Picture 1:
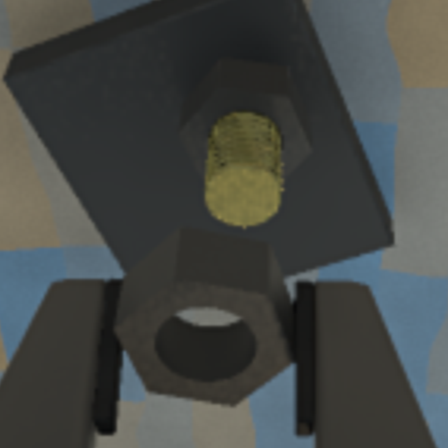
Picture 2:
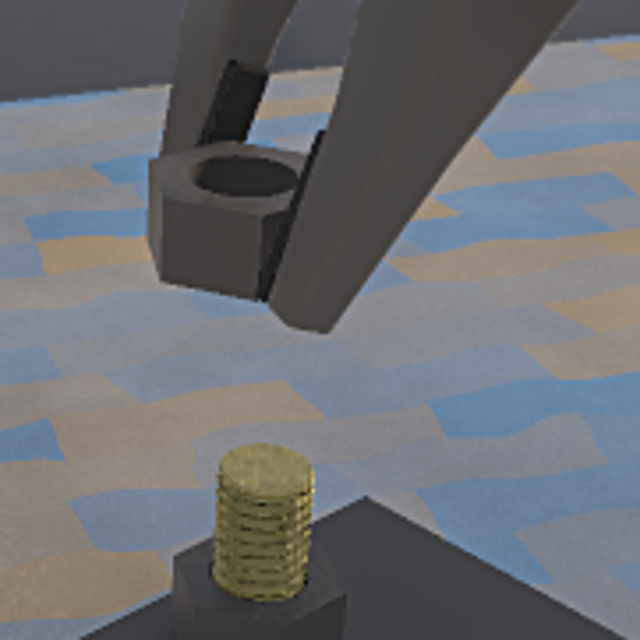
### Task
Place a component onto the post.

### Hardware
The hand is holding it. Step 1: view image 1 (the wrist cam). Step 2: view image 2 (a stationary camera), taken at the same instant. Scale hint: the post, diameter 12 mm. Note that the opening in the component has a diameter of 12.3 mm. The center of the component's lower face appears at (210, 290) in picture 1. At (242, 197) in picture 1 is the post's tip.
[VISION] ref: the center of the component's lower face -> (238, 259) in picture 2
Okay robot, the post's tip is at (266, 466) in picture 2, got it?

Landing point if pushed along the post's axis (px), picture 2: (224, 488)
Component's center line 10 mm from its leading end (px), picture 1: (205, 344)
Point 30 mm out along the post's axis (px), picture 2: (282, 242)
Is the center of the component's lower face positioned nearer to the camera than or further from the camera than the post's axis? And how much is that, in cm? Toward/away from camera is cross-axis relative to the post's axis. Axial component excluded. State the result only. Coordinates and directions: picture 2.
Nearer, 0.6 cm
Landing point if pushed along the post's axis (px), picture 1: (220, 160)
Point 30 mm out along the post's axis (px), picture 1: (235, 330)
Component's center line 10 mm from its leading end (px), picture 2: (243, 177)
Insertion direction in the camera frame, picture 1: [0.01, -0.64, 0.77]
